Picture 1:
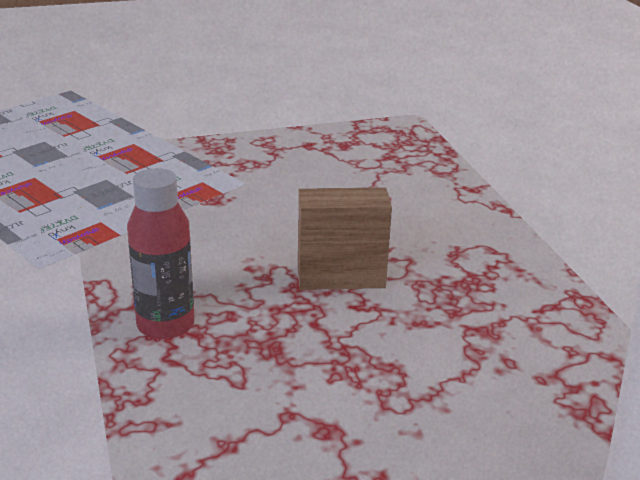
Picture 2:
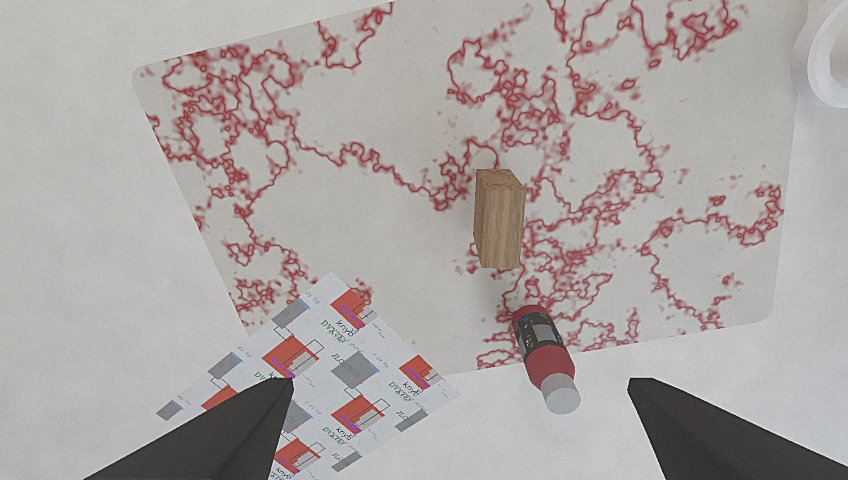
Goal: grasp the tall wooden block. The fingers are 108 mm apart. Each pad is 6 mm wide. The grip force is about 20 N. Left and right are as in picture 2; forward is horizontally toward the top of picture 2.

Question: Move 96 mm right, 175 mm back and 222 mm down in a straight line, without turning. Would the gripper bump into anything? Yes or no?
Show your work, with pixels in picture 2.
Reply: Path of the gripper's tip: [460, 383] to [536, 364]
Height above the table: 270 mm to 48 mm
After 273 mm, the body of the gripper hits the bottle at [579, 395].
Answer: Yes
